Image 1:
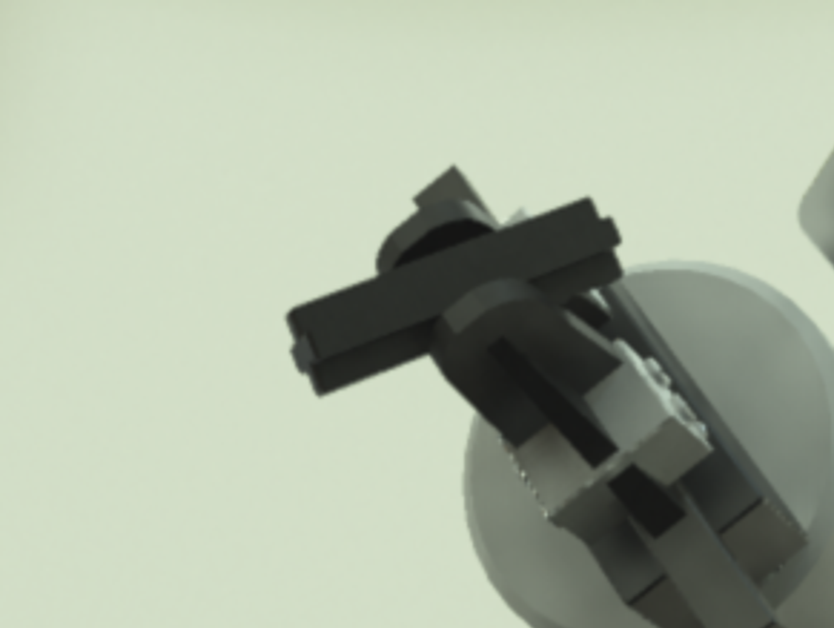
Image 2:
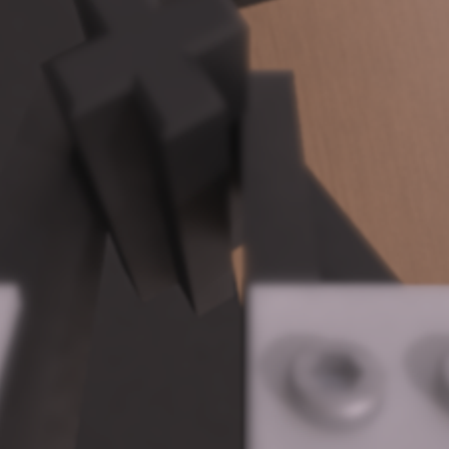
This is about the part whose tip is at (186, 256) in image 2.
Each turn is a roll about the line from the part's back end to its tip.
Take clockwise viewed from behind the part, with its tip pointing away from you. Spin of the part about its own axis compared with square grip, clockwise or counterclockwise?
Counterclockwise
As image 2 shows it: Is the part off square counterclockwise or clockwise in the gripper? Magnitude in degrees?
Counterclockwise, 31°
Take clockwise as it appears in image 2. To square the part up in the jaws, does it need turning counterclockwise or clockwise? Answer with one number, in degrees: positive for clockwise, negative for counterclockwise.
31
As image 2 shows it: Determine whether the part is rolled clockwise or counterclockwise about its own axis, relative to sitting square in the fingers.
Counterclockwise
